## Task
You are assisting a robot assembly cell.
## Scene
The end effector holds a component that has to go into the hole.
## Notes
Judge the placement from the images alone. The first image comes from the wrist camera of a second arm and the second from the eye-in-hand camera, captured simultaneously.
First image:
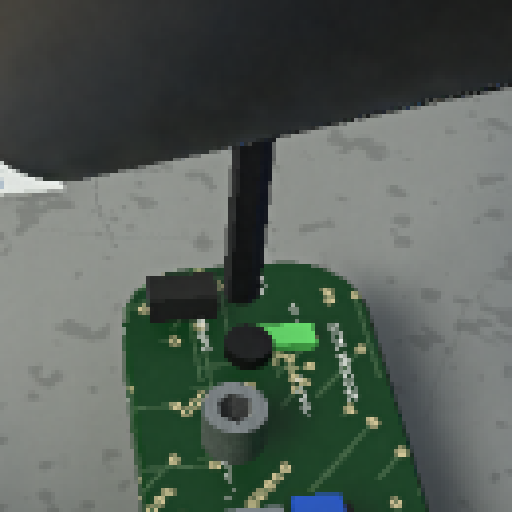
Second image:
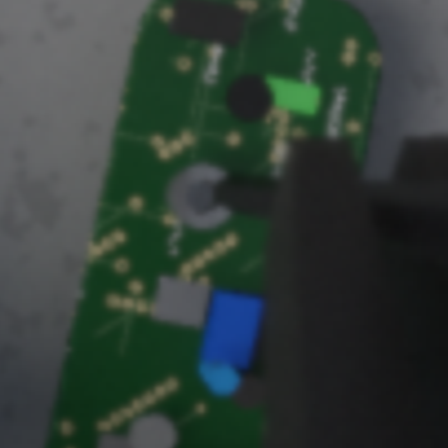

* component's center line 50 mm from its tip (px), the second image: (372, 213)
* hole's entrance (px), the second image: (203, 196)
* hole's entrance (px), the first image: (235, 407)
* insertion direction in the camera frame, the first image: [0.05, 0.72, 0.69]
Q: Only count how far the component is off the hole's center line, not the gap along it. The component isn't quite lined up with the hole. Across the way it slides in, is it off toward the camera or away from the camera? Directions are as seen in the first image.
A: away
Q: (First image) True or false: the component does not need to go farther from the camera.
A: True
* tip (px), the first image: (241, 294)
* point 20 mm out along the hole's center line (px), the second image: (232, 202)
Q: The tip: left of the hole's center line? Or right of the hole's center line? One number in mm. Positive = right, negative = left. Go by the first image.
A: -0.3
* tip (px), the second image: (229, 192)
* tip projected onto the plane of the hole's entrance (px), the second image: (204, 188)
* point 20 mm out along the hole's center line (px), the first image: (245, 286)
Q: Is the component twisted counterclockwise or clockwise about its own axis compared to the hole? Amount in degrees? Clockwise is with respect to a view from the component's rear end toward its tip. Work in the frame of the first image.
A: Unclear from this view: somewhere between 15 degrees clockwise and 17 degrees counterclockwise. I'd look again from closer, or from another side.
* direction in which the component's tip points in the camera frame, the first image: [0.05, 0.72, 0.69]
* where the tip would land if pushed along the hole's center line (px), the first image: (233, 401)
